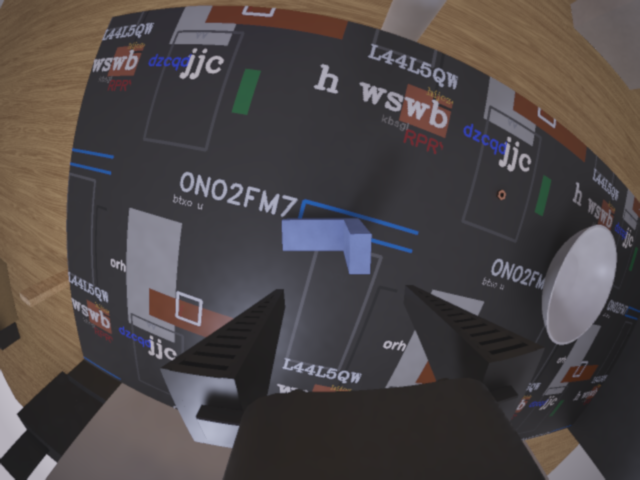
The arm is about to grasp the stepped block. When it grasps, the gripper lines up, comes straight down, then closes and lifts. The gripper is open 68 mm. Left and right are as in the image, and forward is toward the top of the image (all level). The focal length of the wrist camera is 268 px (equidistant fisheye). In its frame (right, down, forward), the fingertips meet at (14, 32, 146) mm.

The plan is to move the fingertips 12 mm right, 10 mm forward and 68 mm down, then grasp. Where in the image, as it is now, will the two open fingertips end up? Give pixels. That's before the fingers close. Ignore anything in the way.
(311, 249) and (396, 247)

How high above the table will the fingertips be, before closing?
51 mm

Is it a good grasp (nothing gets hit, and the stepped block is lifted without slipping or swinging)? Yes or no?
Yes
